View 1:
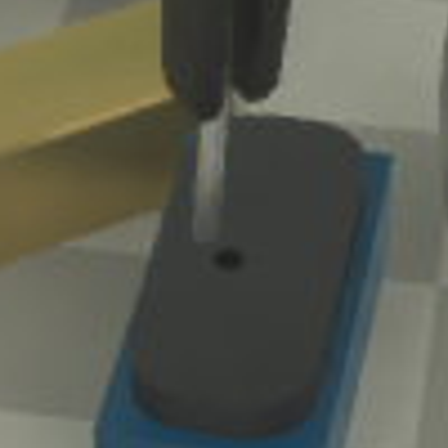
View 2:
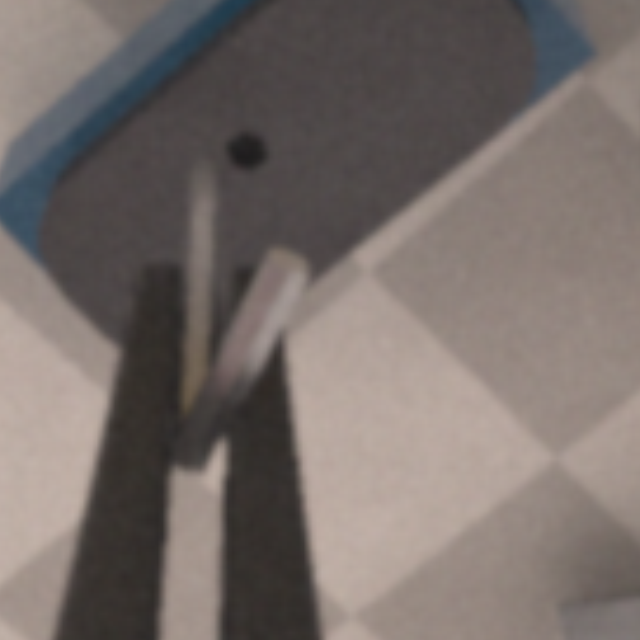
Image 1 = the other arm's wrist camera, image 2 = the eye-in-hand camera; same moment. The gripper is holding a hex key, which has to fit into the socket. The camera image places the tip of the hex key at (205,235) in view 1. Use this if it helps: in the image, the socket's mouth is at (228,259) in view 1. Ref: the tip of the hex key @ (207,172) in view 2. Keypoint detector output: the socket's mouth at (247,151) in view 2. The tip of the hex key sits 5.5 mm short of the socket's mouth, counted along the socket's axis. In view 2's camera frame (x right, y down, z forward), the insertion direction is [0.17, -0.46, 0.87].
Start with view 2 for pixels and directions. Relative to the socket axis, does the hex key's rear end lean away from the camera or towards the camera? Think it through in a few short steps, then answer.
Tip at (207,172)
30 mm back along its center line: (199,347)
If it were straight, that would be at (183,326)
The difference has a component of 18.3 px away from the camera
At about 12.37 px/mm, that's 18.3 / 12.37 = 1.5 mm
Its rear end leans asin(1.5 / 30) = 3° that way, so its tip points towards the camera
So: Away
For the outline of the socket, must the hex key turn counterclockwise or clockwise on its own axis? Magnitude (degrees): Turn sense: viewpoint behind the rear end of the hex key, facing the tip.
Unclear from this view: somewhere between 30° clockwise and 4° counterclockwise. I'd look again from closer, or from another side.
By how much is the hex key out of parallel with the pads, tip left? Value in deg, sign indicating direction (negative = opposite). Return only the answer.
0
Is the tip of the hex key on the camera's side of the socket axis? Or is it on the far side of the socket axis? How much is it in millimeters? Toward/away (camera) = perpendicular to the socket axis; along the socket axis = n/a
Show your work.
View 2: tip at (207,172), socket at (247,151)
View 1: tip at (205,235), socket at (228,259)
Let g be the gap along the axis, d the offset away from view 2's camera, and s the offset to the right in view 2
s ≈ -3.2 mm
In view 2 it looks 2.2 mm out along the axis: 0.36 g + 0.93 d + 0.02 s = 2.2
In view 1 it looks 2.7 mm out along the axis: 0.72 g - 0.61 d + 0.33 s = 2.7
Solving: g = 5.5 mm, d = 0.3 mm
So: Far side, 0.3 mm
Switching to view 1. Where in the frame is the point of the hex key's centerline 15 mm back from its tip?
(211,138)
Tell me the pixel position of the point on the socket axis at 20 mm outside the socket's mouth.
(227,129)
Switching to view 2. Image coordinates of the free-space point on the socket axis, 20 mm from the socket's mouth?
(237,243)
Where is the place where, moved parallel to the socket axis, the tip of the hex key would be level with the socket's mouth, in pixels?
(211,149)
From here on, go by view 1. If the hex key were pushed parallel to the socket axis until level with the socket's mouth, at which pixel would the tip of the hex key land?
(206,269)
